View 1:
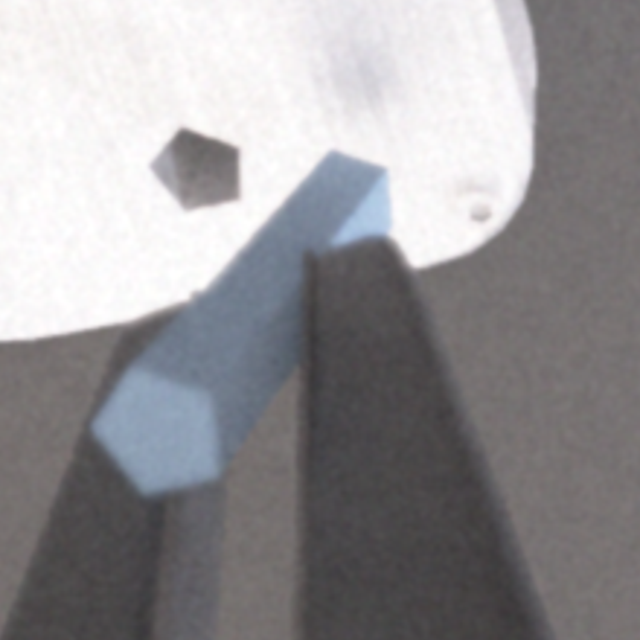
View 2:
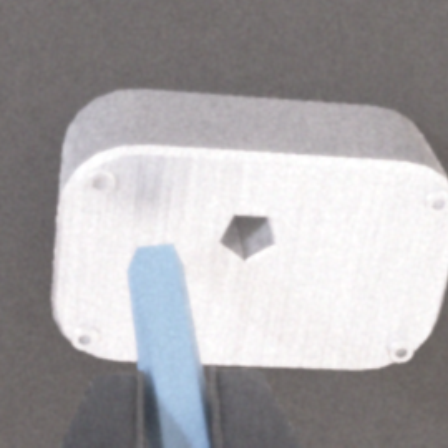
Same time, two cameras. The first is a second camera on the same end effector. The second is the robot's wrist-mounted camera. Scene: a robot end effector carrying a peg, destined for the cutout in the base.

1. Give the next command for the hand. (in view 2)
Swing the peg's back end 2° to the left and 14° nearer to the camera, pivoting on its leading end. Roll it 8° clockwise, as seen from its back end. Shift the peg 14 mm to the right and 4 mm further from the camera. Then guide it straight in.
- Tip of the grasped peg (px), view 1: x=349, y=196
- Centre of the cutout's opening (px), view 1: x=197, y=172
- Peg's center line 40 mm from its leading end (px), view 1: x=176, y=410
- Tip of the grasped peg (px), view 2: x=155, y=261
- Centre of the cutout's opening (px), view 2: x=248, y=237
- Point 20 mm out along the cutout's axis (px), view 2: x=268, y=324
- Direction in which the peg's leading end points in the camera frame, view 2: [-0.15, -0.61, 0.78]
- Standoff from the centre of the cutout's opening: 8 mm
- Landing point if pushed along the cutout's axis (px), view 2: x=152, y=227
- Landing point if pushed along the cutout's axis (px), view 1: x=360, y=146
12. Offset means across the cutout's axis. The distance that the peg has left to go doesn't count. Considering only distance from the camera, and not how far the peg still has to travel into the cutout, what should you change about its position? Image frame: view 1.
Move it farther from the camera
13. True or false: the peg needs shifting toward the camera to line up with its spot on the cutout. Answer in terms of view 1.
False
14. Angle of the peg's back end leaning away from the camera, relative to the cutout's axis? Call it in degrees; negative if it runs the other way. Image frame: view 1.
-8
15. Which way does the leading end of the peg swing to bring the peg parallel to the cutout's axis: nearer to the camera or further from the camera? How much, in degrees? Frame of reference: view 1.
Nearer, 8°
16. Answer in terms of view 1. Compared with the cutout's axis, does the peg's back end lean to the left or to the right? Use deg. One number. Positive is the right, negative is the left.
-11
